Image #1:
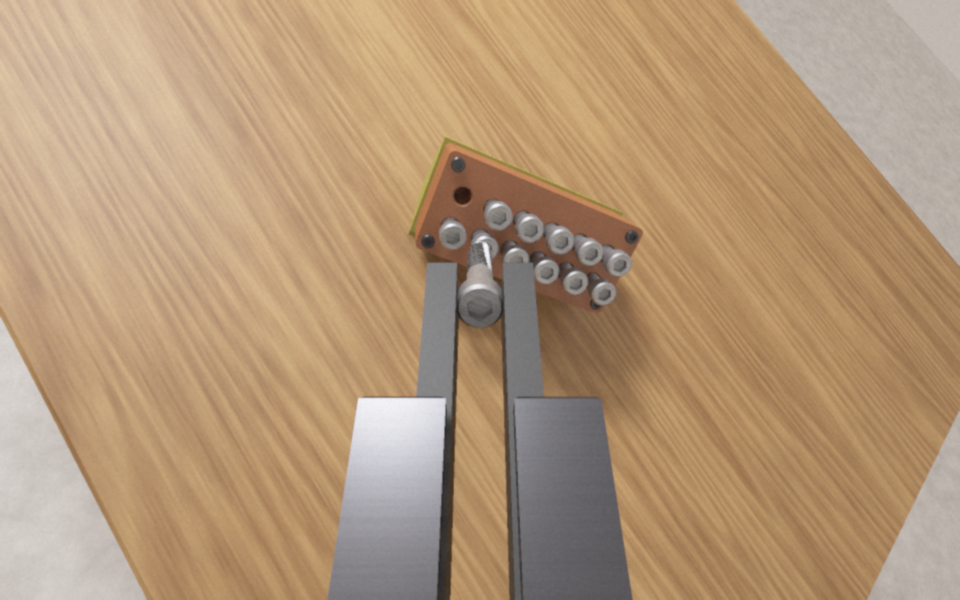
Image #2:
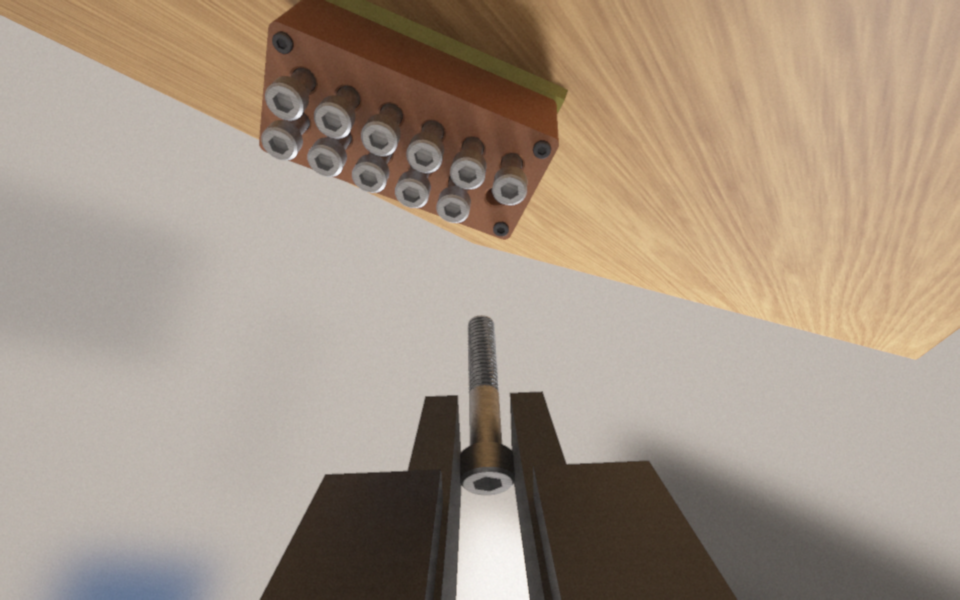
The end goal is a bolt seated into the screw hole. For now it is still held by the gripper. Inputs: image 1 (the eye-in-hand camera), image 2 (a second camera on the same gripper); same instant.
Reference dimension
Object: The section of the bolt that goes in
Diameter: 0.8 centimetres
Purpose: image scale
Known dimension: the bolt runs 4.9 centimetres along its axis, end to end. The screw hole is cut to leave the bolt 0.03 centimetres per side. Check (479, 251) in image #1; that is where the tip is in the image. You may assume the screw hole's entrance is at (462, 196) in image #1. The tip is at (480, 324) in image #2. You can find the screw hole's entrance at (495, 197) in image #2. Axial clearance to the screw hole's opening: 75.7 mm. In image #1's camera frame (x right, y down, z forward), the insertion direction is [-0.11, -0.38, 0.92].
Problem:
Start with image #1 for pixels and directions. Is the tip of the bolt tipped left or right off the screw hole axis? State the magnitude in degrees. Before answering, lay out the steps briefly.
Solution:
Tip at (479, 251)
30 mm back along its center line: (479, 282)
If it were straight, that would be at (491, 282)
The difference has a component of 11.7 px left
At about 3.42 px/mm, that's 11.7 / 3.42 = 3.4 mm
Its tail end leans asin(3.4 / 30) = 7° that way, so its tip points right
=> Right, 7°
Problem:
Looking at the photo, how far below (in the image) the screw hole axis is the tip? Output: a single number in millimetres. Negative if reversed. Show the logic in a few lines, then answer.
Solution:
Tip at (479, 251), screw hole at (462, 196)
Gap along the axis ≈ 75.7 mm
Pushed straight in, it lands at (461, 205)
Its miss has a component of 9.2 px down in the image
Scale that way ≈ 2.08 px/mm
Offset = 9.2 / 2.08 = 4.4 mm
=> 4.4
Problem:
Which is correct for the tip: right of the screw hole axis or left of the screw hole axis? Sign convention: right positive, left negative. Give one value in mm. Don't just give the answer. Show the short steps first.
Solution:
Tip at (479, 251), screw hole at (462, 196)
Gap along the axis ≈ 75.7 mm
Pushed straight in, it lands at (461, 205)
Its miss has a component of 1.0 px left
Scale that way ≈ 2.08 px/mm
Offset = 1.0 / 2.08 = 0.5 mm
=> -0.5
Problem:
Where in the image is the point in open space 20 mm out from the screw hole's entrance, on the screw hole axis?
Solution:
(466, 205)
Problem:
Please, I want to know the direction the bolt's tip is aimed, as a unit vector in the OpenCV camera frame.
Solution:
[0.00, -0.38, 0.92]
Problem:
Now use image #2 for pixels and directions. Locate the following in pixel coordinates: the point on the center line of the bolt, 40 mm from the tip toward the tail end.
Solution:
(486, 447)
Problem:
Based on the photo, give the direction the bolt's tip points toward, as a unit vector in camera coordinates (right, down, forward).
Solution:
[-0.03, -0.69, 0.73]
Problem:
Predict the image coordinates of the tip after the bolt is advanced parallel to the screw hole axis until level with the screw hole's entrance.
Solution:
(496, 187)
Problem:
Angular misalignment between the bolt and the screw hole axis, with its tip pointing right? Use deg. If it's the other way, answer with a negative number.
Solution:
-7
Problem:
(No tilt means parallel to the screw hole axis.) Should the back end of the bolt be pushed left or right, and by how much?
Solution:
Left, 7°
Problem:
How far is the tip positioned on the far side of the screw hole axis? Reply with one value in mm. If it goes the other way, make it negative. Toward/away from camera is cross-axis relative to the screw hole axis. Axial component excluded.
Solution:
-4.5
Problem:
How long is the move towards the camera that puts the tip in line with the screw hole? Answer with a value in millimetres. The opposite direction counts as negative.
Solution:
-4.5
